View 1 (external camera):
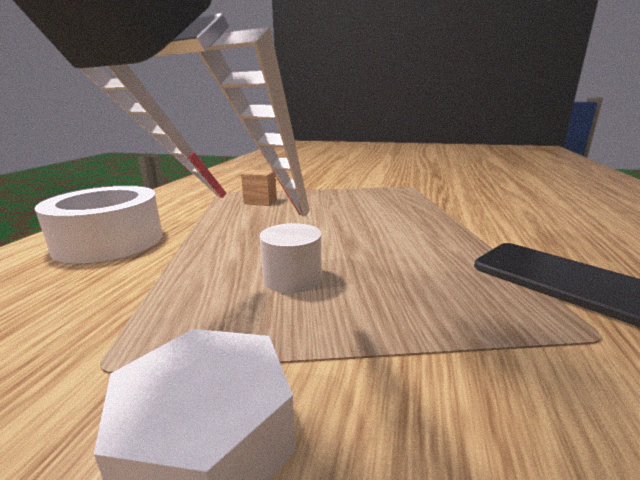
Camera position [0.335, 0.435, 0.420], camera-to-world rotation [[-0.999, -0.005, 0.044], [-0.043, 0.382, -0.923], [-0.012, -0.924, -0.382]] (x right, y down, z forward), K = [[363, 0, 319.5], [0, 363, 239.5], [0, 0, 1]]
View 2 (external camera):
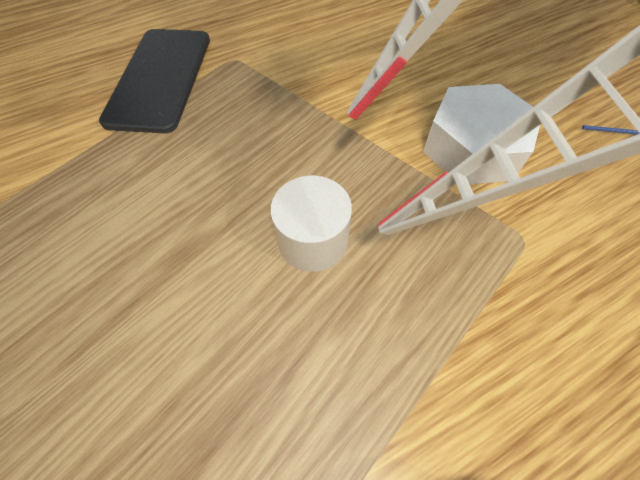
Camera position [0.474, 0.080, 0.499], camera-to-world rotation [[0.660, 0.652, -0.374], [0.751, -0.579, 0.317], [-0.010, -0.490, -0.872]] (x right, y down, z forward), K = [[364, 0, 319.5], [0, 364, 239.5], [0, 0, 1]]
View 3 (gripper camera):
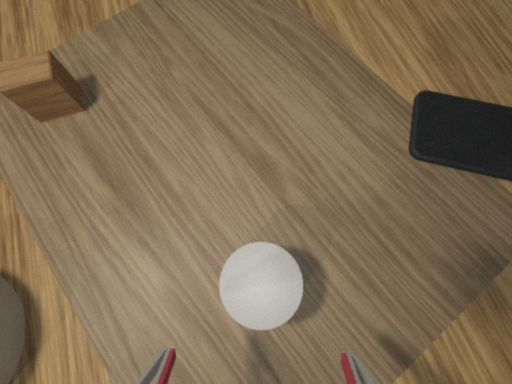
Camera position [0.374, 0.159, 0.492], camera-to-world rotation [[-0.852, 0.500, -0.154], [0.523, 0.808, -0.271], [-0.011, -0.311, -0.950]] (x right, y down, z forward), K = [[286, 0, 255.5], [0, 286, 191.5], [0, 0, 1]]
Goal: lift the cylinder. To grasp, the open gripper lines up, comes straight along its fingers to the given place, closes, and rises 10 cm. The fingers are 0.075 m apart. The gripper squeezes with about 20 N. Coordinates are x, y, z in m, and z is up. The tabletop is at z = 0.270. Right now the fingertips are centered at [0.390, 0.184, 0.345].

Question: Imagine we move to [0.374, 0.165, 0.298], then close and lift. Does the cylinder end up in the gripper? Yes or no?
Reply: Yes

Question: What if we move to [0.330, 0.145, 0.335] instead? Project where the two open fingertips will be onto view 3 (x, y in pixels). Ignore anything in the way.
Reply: [244, 218] and [379, 221]

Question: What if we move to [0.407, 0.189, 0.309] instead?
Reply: [168, 364] and [302, 367]
